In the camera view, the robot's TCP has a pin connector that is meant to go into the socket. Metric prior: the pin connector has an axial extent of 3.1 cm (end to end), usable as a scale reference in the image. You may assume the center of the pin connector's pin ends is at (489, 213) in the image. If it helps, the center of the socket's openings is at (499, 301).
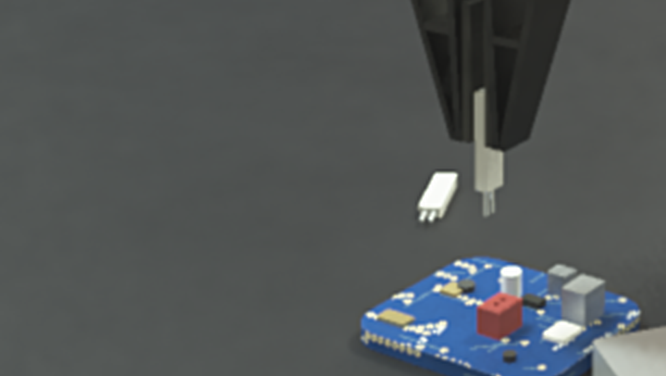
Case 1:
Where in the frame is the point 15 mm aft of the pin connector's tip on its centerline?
(489, 153)
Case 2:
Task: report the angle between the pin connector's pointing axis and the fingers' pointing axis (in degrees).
1°
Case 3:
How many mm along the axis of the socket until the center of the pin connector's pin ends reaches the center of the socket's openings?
22.8 mm
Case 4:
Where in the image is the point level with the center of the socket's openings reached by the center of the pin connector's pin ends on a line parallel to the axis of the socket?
(489, 302)
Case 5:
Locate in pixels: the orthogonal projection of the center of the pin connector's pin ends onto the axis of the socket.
(500, 212)
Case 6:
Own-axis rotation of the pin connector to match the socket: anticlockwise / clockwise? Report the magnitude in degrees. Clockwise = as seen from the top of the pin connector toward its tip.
Can't tell exactly from this view: somewhere between 23° clockwise and 43° anticlockwise. I'd look again from closer, or from another side.
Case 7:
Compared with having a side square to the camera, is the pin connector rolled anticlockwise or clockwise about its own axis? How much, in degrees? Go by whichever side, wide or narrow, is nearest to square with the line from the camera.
Hard to tell from this view: probably between 59° clockwise and 7° anticlockwise. I'd look again from closer, or from another side.
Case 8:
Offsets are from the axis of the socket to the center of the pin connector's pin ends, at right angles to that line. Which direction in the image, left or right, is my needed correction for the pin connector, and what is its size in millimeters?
Right, 2.5 mm
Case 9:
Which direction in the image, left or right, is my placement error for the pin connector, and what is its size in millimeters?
Left, 2.5 mm
